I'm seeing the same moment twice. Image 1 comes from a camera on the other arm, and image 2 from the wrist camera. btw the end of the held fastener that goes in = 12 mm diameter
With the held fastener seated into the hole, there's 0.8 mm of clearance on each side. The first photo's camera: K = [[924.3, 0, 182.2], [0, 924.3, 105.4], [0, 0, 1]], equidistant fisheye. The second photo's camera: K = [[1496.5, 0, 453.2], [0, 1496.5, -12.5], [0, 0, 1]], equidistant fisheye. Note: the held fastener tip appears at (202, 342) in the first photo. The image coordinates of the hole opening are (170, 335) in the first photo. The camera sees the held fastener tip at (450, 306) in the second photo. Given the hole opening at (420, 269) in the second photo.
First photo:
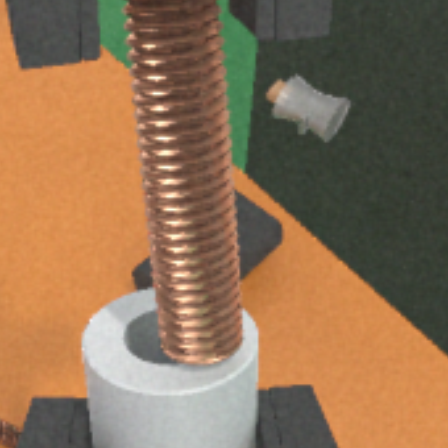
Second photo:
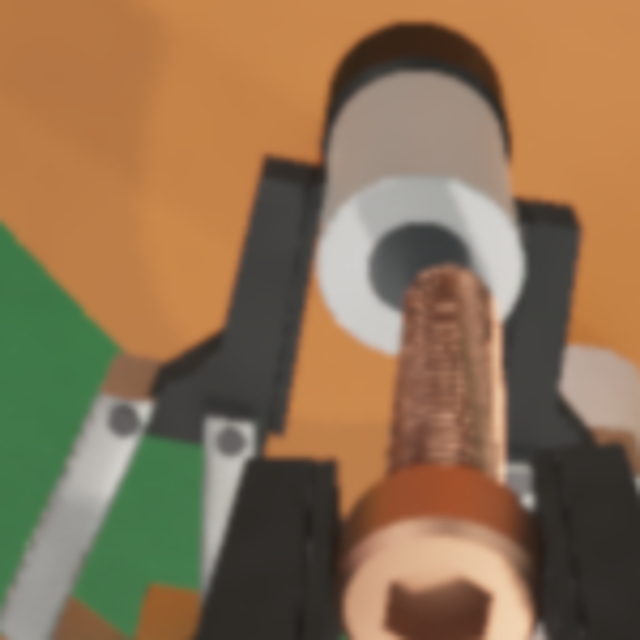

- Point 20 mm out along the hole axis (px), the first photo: (165, 216)
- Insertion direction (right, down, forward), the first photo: [0.02, 0.92, 0.40]
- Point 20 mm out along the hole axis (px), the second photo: (423, 350)
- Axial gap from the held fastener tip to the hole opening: 1.5 mm
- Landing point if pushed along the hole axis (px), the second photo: (450, 301)
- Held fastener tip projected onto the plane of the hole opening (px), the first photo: (202, 350)

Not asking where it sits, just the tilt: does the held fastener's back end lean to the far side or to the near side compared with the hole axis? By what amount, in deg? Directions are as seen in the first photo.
2° to the far side

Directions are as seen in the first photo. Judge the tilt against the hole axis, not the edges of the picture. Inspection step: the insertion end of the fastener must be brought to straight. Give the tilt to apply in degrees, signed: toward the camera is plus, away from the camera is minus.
-2°

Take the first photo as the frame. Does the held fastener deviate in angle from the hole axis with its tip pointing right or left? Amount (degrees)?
3° right

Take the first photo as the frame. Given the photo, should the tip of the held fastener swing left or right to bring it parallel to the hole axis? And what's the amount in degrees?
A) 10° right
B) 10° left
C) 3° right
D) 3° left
D

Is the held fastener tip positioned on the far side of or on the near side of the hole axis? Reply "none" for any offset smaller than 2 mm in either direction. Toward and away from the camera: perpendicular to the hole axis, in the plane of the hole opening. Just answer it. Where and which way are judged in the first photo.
Near side

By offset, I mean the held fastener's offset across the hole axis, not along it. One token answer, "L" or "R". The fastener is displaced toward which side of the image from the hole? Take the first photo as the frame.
R

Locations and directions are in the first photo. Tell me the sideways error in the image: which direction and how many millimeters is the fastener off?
Right, 4.6 mm

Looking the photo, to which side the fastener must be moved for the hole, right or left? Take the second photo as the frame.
Left

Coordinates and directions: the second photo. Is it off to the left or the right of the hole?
right

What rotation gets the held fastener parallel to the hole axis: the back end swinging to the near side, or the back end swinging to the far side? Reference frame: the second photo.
Far side

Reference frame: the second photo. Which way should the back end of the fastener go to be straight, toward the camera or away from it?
Away from the camera, by 3°.

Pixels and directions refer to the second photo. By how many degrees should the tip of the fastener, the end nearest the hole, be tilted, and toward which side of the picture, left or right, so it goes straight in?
3° to the left

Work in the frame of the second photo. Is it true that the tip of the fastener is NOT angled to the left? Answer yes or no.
yes
